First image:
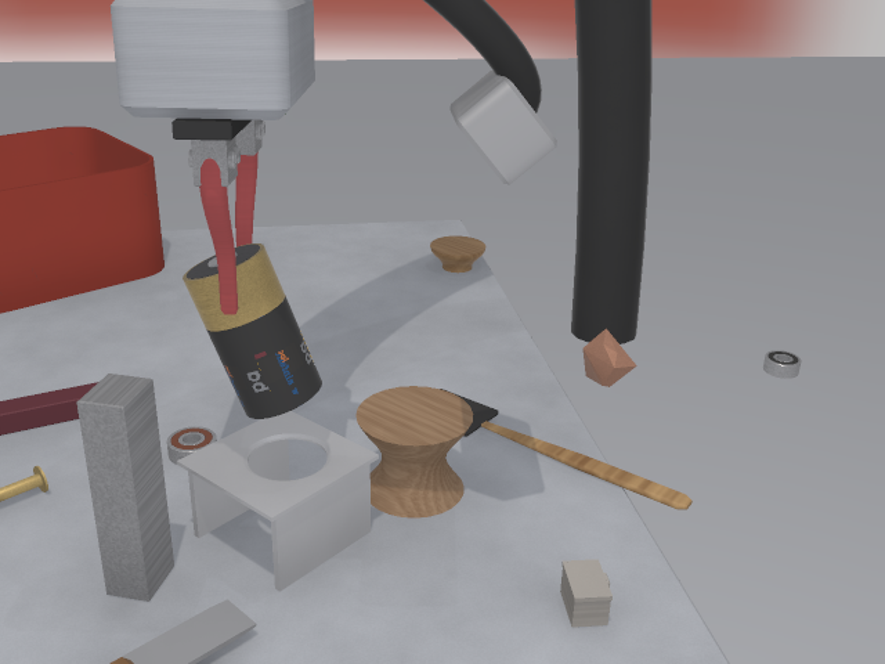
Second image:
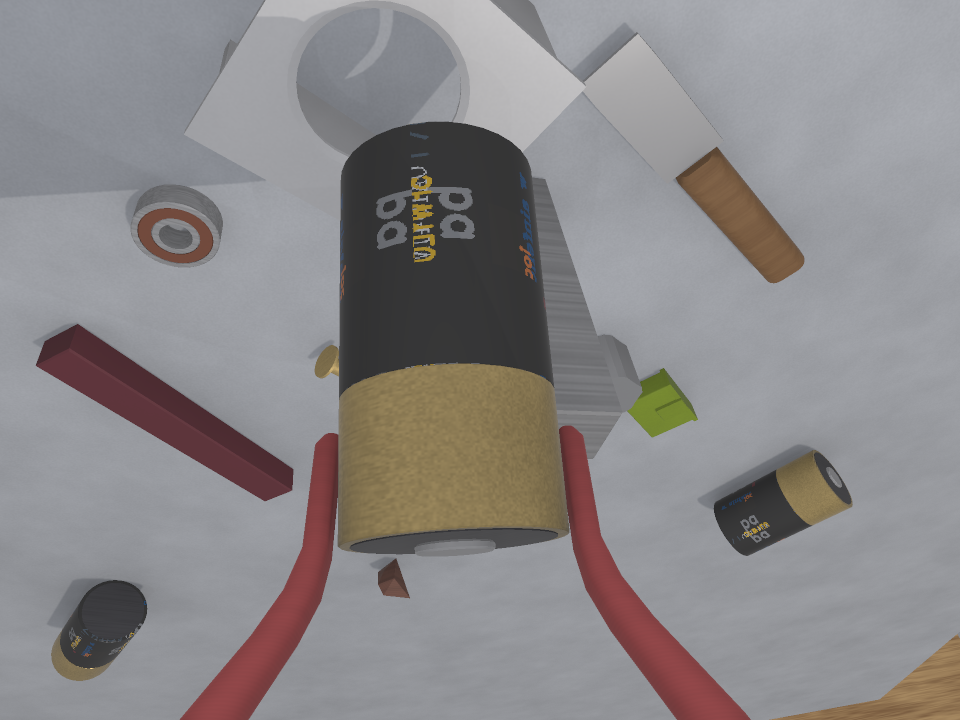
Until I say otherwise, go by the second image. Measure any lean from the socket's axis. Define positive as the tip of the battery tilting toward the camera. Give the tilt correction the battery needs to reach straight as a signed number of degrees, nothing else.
-20
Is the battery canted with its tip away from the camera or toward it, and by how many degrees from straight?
Tip toward the camera, 20°
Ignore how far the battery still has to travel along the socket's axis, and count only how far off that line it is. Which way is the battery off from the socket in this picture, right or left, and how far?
Right, 9 mm
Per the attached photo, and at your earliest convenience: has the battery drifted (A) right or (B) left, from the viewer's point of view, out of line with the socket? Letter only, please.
A
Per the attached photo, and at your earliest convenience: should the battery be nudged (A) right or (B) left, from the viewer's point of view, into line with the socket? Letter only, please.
B
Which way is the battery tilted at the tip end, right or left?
Right
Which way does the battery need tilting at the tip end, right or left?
Left
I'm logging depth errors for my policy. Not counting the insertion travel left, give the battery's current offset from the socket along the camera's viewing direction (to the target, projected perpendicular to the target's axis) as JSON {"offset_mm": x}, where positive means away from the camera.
{"offset_mm": -1}
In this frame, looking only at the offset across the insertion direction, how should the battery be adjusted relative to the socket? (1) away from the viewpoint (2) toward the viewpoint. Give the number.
1
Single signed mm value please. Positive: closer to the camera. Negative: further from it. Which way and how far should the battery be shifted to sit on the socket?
-1
